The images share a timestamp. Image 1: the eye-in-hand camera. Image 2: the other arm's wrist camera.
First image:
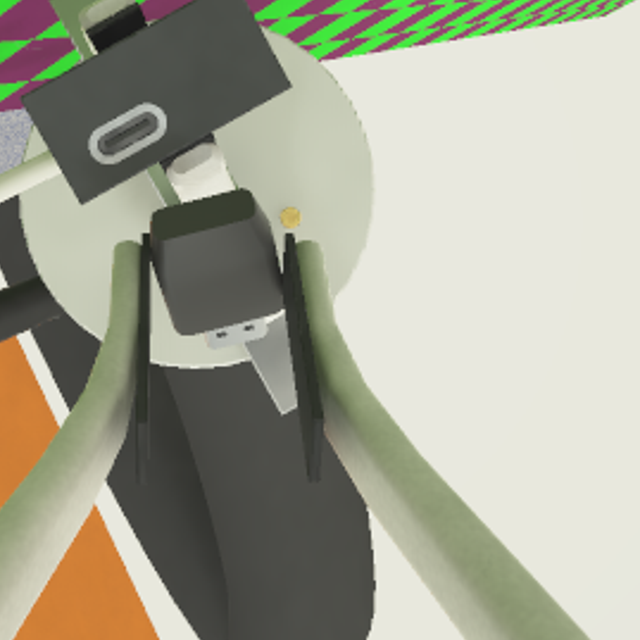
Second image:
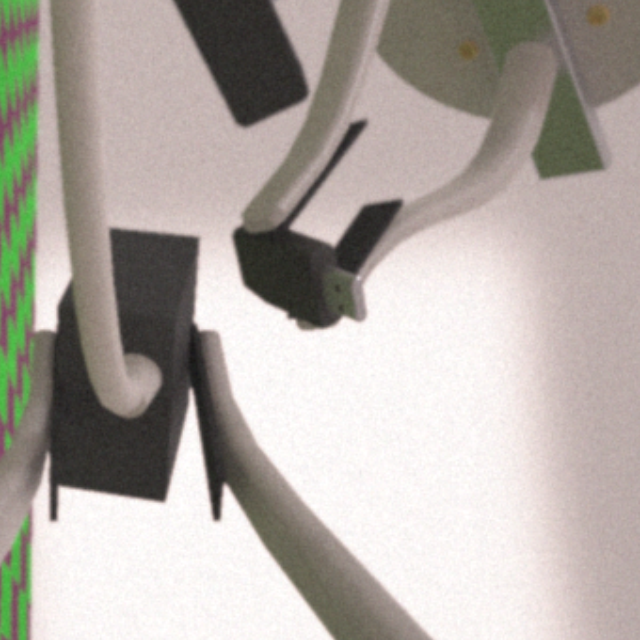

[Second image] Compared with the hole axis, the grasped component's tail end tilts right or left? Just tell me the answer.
left
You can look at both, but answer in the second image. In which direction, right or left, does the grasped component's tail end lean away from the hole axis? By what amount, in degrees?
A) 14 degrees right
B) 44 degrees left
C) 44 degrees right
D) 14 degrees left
B
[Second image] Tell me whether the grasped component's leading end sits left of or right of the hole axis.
right
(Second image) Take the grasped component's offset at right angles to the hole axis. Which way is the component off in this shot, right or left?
It's off to the right.
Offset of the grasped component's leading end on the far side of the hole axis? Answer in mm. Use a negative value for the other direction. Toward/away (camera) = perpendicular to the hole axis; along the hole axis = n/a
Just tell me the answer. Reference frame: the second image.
-2
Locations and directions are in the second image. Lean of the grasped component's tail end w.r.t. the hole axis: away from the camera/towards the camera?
away
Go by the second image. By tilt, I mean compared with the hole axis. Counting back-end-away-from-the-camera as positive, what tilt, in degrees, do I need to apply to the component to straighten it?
-14 degrees
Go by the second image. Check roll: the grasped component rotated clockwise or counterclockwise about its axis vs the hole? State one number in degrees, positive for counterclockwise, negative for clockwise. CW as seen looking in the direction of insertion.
-16
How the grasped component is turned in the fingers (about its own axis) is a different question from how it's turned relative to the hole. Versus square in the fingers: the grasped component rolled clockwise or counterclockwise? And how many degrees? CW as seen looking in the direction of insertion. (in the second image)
10 degrees counterclockwise
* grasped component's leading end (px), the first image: (237, 336)
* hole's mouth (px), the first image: (128, 134)
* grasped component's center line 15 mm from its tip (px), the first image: (219, 272)
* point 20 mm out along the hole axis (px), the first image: (128, 140)
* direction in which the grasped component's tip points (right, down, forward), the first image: [0.15, 0.60, 0.78]
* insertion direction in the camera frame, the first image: [-0.09, -0.11, 0.99]
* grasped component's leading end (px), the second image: (360, 301)
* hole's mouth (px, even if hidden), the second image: (164, 288)
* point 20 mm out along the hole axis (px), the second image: (182, 233)
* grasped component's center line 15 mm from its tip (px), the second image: (294, 274)
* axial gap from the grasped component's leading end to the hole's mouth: 2 mm
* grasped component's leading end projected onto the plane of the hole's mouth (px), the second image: (360, 306)
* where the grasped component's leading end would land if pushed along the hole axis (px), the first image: (236, 334)
